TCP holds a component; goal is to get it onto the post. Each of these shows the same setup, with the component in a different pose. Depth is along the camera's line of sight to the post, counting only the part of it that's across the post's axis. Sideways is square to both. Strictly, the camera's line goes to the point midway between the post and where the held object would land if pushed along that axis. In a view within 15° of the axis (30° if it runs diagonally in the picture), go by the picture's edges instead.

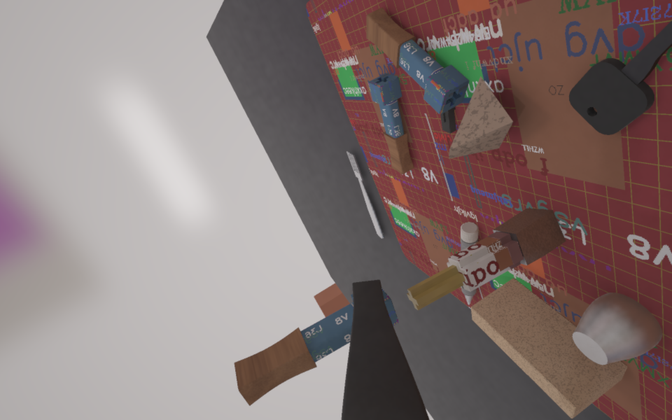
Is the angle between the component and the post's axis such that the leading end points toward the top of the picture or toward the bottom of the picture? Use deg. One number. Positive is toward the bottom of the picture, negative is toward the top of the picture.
-1

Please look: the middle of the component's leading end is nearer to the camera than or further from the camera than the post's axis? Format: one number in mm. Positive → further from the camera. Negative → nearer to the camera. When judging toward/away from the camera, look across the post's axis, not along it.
0

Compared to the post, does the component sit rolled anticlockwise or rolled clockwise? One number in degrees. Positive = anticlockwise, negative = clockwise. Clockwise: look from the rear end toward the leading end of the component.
-19

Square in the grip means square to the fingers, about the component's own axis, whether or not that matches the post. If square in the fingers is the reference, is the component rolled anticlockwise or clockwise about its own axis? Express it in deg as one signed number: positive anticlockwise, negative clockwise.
-1
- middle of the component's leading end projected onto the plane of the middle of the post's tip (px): (407, 290)

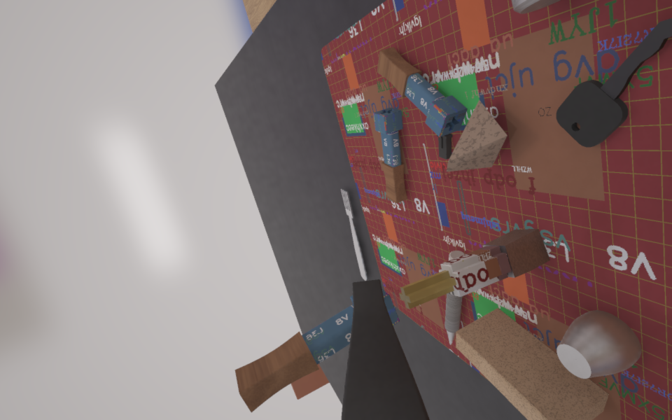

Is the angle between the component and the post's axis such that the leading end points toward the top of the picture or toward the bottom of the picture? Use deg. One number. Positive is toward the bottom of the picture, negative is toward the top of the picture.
-9

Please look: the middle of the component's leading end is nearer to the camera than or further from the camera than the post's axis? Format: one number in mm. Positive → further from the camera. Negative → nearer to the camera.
-1

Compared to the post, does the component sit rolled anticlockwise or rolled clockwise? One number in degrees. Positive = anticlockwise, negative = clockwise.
-17

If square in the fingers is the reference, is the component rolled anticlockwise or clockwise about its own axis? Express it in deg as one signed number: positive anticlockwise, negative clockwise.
8
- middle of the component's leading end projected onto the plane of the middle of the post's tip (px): (403, 294)

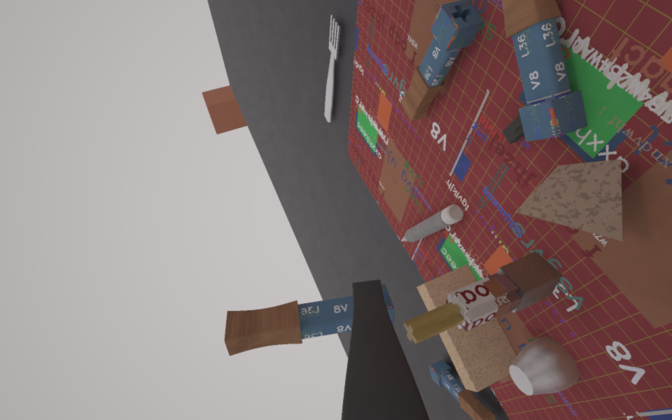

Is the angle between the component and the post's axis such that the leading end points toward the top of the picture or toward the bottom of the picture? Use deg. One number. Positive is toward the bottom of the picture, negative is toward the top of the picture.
12

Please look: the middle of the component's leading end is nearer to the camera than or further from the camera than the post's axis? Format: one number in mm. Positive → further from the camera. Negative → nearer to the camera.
0

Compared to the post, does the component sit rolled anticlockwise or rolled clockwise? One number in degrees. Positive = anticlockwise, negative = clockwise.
6

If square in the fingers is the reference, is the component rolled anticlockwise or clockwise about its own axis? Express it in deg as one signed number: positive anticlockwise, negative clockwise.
-12
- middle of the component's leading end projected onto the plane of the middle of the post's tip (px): (396, 303)

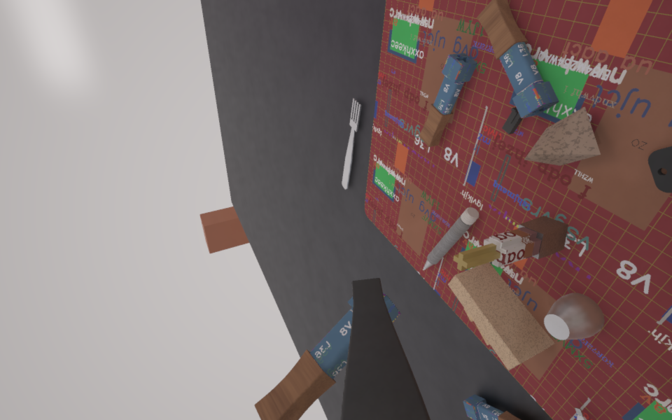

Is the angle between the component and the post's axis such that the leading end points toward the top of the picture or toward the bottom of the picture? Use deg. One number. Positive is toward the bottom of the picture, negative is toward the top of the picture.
-29

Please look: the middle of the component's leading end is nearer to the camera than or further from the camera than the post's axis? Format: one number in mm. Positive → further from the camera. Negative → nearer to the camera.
-11

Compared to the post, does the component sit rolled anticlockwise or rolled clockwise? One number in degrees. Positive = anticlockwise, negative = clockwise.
0

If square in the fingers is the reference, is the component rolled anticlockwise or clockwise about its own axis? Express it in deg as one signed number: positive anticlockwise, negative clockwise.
0
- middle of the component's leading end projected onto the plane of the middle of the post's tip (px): (475, 268)
